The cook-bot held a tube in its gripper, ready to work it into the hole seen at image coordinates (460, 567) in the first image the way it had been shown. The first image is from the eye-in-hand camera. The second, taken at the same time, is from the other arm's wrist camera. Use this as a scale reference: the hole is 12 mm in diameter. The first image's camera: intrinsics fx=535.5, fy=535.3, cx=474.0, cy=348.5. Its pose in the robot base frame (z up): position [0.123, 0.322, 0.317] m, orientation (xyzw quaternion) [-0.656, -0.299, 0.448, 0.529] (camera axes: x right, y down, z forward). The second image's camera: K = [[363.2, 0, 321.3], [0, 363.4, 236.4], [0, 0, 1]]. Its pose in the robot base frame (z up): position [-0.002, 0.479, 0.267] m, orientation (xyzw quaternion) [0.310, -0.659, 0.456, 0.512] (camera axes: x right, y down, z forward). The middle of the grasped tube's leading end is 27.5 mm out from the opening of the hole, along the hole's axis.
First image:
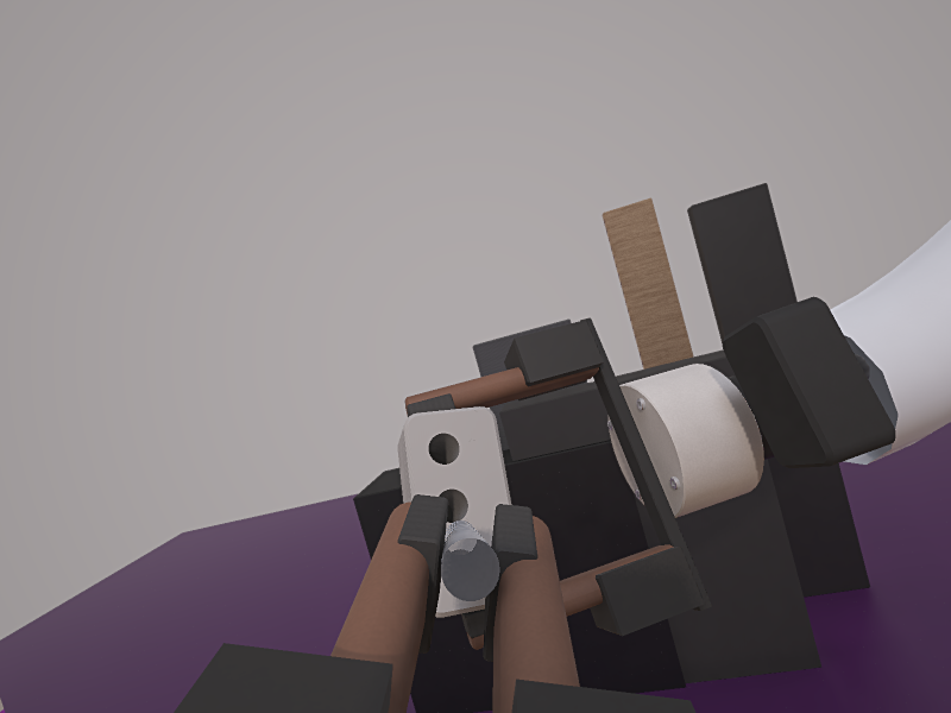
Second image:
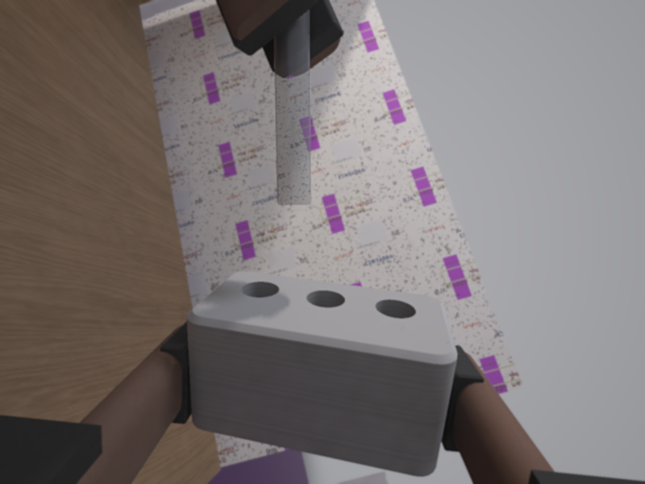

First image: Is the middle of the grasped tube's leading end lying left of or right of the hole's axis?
Left

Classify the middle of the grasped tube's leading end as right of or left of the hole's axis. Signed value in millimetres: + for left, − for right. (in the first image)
+5.0

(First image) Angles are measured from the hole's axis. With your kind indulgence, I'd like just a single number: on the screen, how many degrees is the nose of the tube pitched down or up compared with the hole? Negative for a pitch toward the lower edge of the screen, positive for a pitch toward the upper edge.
+7°

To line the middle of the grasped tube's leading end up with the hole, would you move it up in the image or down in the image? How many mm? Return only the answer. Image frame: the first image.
8.3 mm down

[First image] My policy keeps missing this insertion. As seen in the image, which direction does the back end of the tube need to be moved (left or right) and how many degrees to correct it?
Right, 9 degrees

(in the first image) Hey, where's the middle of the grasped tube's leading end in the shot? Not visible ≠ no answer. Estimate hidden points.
[460, 537]

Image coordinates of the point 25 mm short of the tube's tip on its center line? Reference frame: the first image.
[462, 544]

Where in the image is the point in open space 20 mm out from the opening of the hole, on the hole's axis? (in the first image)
[471, 566]

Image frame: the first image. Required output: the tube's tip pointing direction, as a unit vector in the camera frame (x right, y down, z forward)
[-0.05, 0.27, 0.96]

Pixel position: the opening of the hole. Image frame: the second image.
[260, 289]

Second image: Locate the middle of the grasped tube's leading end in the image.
[294, 204]

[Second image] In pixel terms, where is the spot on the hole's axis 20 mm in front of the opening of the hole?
[261, 228]

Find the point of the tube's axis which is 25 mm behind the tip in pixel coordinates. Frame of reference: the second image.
[293, 119]

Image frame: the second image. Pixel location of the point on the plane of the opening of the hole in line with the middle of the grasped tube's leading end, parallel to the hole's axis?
[290, 288]

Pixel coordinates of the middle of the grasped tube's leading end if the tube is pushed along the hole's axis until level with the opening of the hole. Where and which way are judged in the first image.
[447, 542]
